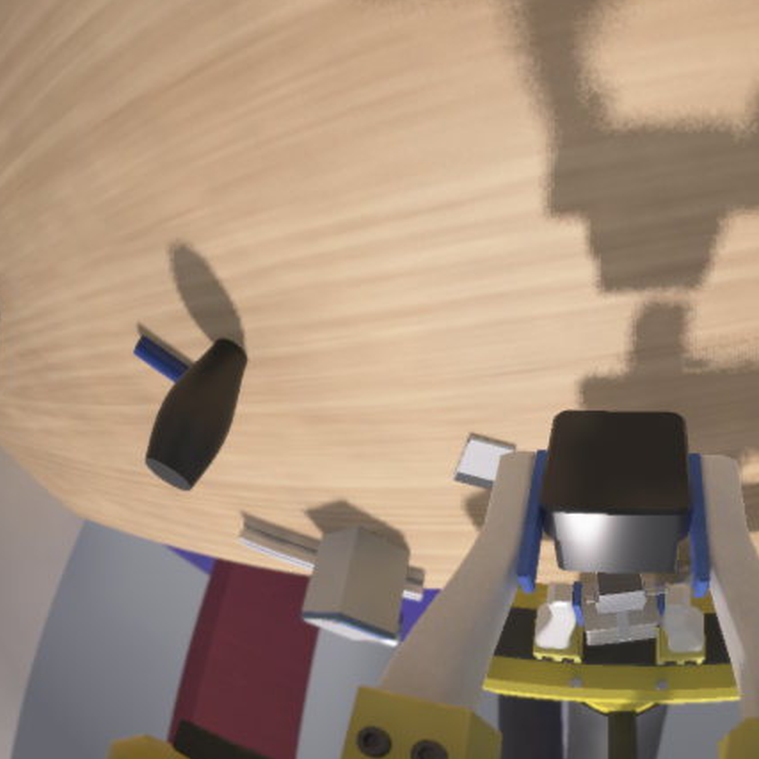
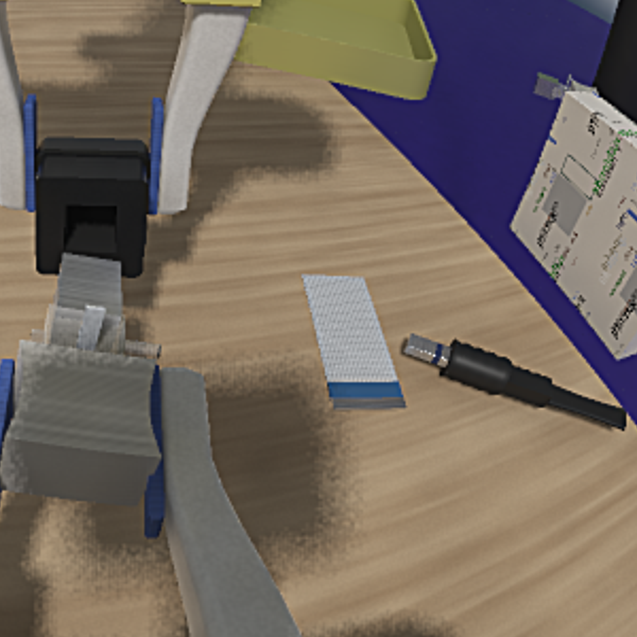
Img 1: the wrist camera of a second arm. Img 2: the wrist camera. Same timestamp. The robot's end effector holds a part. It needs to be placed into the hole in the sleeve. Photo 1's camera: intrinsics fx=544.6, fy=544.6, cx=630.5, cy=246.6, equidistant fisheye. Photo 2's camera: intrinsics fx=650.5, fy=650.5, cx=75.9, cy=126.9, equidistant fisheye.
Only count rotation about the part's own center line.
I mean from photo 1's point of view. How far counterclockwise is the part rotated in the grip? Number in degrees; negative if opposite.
+9
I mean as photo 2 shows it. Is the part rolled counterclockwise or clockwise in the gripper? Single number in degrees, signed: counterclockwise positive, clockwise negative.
-9
